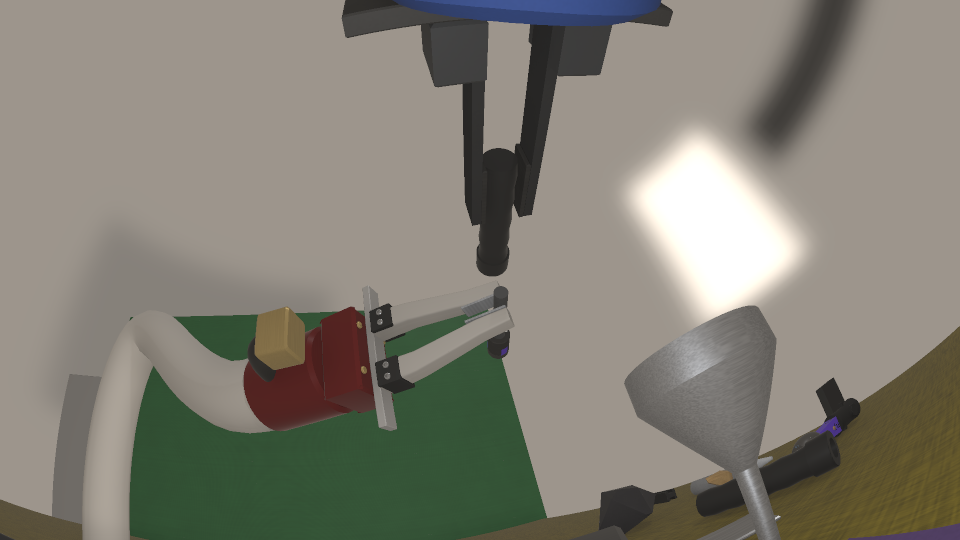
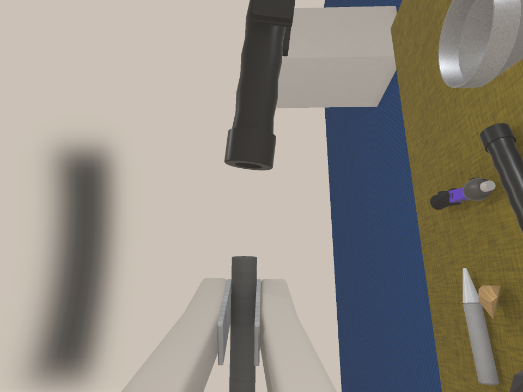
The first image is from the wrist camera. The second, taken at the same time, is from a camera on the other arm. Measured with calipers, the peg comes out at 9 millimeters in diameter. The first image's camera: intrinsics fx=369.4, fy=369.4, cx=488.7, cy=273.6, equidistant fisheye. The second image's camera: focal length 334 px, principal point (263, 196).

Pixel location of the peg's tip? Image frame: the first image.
(500, 292)

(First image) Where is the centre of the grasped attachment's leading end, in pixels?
(492, 263)

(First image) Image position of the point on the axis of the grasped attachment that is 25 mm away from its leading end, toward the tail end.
(494, 235)

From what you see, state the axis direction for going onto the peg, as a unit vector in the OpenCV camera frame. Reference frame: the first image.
[0.00, 0.59, 0.81]

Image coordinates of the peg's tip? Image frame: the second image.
(244, 257)

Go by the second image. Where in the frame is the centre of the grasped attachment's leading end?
(248, 165)

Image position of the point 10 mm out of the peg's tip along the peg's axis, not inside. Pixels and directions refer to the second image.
(244, 228)

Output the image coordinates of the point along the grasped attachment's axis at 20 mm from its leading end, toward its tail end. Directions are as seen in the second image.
(255, 109)

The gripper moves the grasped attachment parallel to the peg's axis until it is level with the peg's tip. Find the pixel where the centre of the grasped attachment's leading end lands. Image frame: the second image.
(246, 259)

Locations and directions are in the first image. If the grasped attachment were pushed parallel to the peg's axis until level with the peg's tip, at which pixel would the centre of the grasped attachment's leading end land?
(491, 296)

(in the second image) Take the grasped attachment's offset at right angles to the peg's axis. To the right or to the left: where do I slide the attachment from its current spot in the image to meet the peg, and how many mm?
To the left, 1 mm

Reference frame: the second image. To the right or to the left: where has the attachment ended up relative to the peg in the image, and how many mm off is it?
To the right, 1 mm

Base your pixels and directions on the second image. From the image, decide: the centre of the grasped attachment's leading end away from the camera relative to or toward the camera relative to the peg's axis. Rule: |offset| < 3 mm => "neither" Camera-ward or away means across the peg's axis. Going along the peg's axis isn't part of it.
toward

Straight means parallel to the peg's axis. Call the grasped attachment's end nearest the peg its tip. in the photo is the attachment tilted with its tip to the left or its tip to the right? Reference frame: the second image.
left

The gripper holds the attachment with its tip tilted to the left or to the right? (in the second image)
The tip is tilted to the left.

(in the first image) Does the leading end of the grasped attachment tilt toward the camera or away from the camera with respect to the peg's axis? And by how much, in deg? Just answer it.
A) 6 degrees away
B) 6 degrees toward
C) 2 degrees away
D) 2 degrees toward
A

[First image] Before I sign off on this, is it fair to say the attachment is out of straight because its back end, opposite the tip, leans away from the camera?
No
